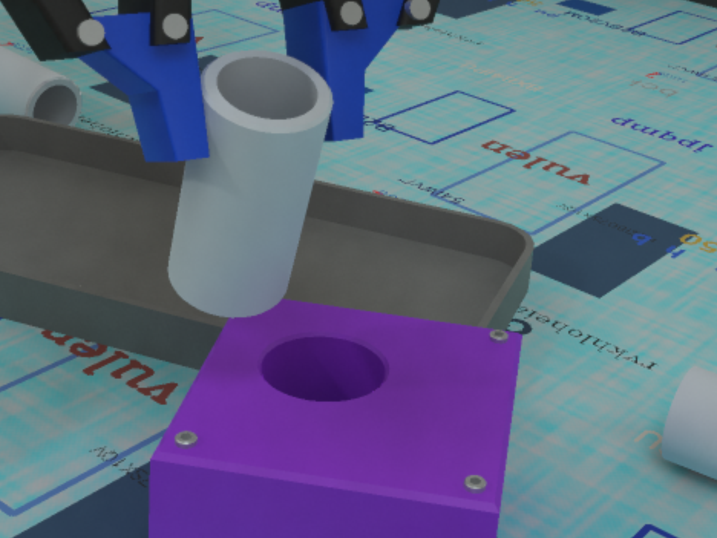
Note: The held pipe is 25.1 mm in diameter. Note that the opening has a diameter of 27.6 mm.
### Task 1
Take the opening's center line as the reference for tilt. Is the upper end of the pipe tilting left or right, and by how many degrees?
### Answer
Right, 7 degrees
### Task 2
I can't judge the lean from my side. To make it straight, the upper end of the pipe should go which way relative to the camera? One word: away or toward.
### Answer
away
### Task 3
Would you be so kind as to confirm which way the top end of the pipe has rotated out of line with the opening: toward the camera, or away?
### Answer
Toward
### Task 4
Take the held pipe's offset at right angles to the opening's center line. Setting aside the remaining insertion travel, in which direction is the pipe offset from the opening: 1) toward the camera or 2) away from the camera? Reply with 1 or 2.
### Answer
1
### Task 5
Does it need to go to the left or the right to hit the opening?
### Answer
right
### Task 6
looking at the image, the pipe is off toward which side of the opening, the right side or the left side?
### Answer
the left side
